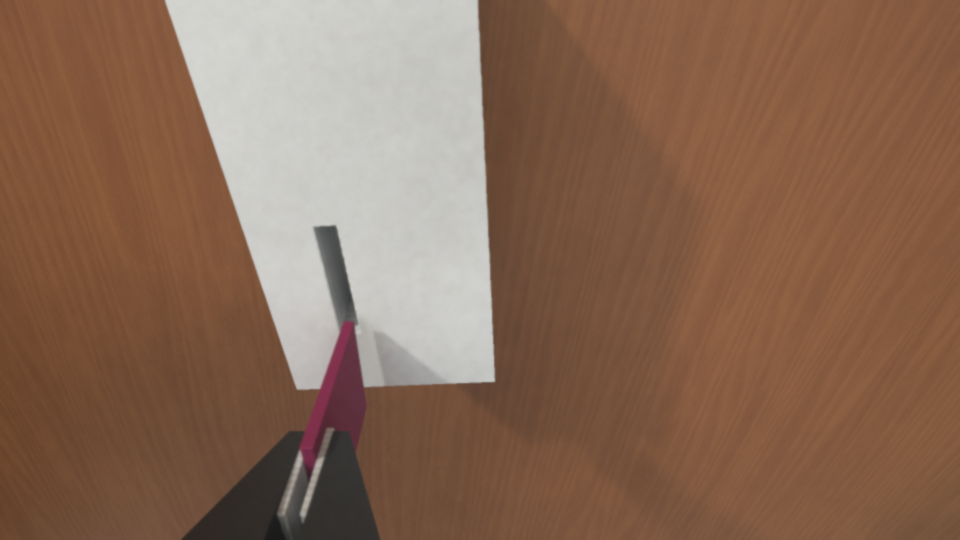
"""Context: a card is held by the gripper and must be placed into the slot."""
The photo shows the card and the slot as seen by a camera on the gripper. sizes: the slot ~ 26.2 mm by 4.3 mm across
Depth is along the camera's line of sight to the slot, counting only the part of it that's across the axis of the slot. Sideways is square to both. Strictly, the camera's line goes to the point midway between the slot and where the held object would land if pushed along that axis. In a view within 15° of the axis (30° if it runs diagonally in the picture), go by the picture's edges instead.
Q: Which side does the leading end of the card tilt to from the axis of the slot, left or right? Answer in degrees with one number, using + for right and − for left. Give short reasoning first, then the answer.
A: Leading end at (356,365)
10 mm back along its center line: (346,399)
If it were straight, that would be at (347,401)
The difference has a component of 1.2 px left
At about 5.11 px/mm, that's 1.2 / 5.11 = 0.2 mm
Its rear end leans asin(0.2 / 10) = 1° that way, so its leading end points right
Answer: 1

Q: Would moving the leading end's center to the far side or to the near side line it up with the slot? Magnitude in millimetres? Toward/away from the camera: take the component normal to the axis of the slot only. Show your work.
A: Leading end at (356,365), slot at (338,283)
Gap along the axis ≈ 3.7 mm
Pushed straight in, it lands at (359,353)
Its miss has a component of 62.6 px to the far side
Scale that way ≈ 3.62 px/mm
Offset = 62.6 / 3.62 = 17.3 mm
Answer: Near side, 17.3 mm

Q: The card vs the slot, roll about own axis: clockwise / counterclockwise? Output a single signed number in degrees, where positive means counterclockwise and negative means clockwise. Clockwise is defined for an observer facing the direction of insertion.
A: -3

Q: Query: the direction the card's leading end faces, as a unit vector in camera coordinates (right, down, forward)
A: [0.00, -0.53, 0.85]

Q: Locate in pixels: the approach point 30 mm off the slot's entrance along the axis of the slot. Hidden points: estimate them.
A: (298,397)

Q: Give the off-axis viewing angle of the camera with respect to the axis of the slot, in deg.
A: 38°

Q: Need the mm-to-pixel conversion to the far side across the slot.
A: 4.0
